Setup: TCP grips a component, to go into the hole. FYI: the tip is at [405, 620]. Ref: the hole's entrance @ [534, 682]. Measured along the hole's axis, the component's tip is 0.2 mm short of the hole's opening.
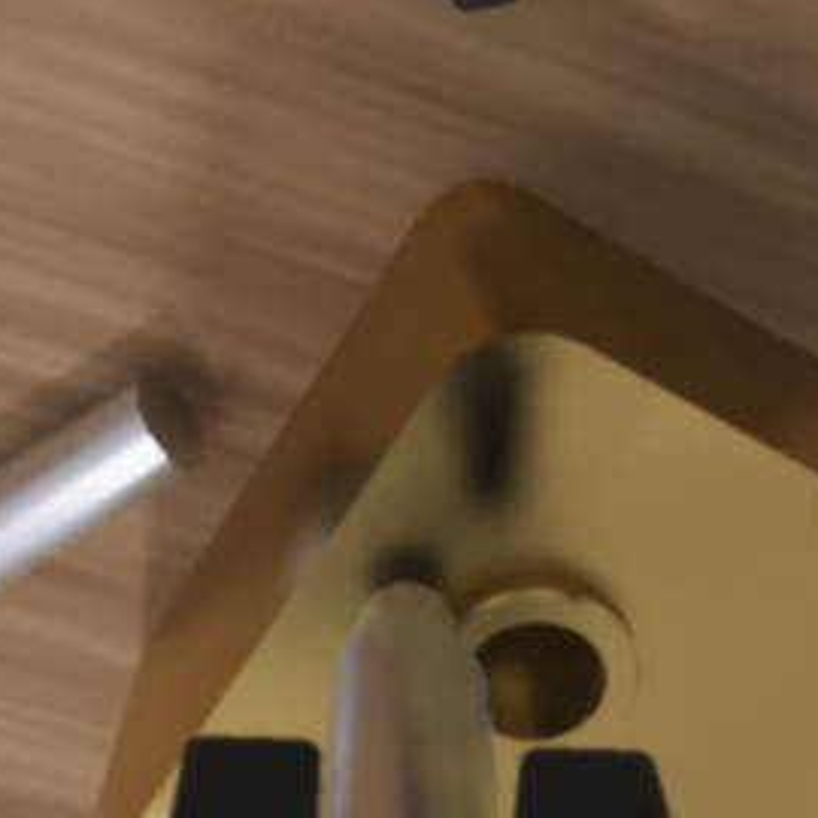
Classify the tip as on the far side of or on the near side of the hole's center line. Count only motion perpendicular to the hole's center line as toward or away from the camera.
Near side

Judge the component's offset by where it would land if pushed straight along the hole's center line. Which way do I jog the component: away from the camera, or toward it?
away

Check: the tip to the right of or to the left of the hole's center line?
Left

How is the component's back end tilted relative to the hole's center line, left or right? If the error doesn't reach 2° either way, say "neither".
neither

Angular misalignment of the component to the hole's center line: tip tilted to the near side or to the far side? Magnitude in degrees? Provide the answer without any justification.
0°

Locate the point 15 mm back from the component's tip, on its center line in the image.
[410, 791]

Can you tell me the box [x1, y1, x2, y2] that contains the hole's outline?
[462, 622, 607, 740]

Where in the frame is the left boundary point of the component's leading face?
[360, 624]

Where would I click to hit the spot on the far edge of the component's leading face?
[409, 657]

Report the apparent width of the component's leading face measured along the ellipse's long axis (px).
90 px

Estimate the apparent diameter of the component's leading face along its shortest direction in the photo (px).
75 px

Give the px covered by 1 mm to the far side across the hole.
9.9

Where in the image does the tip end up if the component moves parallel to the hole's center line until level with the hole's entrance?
[405, 619]

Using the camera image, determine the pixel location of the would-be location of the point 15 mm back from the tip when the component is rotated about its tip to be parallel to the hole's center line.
[410, 791]

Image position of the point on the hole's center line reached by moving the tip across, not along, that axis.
[535, 684]
